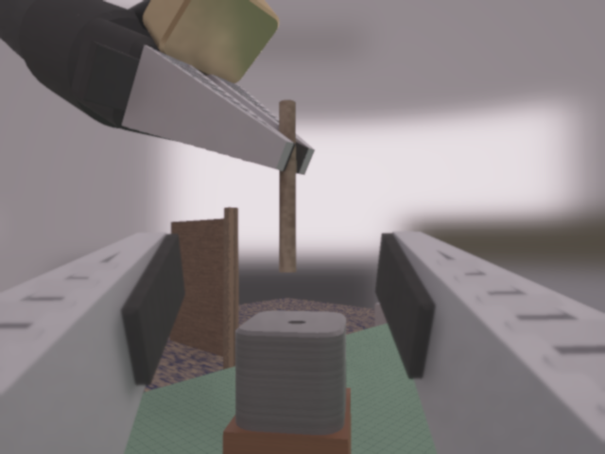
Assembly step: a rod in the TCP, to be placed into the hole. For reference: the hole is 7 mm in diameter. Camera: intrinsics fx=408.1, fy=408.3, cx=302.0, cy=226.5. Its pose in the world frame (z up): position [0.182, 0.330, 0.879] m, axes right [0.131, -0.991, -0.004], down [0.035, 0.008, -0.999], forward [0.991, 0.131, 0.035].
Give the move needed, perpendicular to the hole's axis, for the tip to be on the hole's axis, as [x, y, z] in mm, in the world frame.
[-0.9, -3.6, 0.0]
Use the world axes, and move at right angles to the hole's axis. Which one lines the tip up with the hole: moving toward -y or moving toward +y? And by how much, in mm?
-y, 3.6 mm
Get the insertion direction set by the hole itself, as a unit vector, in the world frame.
[0.00, 0.00, -1.00]
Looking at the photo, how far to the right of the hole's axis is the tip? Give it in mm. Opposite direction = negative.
-3.4
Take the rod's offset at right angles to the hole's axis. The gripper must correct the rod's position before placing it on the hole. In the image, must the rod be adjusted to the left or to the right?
To the right
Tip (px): [287, 272]
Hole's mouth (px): [296, 322]
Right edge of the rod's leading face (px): [296, 271]
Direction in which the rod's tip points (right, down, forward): [0.00, 1.00, -0.07]
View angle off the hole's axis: 79 deg
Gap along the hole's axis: 18.9 mm
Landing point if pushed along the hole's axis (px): [287, 321]
